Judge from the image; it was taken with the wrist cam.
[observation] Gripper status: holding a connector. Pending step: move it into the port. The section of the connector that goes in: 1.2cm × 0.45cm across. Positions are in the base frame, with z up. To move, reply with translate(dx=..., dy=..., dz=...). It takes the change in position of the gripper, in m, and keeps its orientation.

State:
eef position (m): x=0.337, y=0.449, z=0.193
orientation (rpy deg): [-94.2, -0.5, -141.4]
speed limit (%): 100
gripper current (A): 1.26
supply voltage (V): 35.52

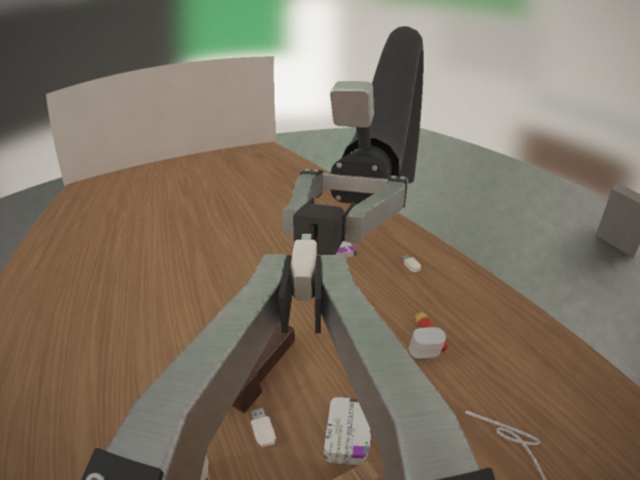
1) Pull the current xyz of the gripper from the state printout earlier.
x=0.337, y=0.449, z=0.193
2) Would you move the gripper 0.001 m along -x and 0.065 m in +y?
translate(dx=-0.001, dy=0.065, dz=0.000)
